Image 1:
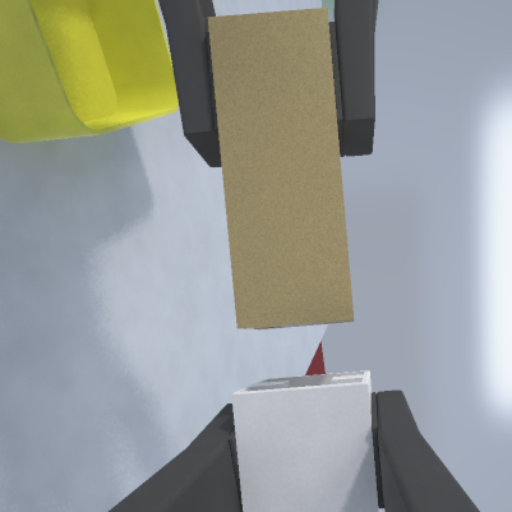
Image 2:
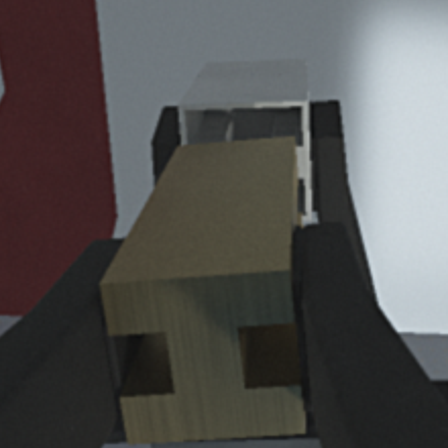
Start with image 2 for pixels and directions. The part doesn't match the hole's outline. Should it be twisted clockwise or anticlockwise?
clockwise
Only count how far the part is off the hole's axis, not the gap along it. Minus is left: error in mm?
0.8 mm
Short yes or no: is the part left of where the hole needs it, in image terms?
No
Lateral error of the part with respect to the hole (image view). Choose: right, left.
Right
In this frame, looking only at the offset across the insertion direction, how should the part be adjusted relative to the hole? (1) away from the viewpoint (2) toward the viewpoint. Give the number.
2
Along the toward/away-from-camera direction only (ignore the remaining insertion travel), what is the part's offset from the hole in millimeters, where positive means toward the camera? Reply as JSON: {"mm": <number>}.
{"mm": -2.9}
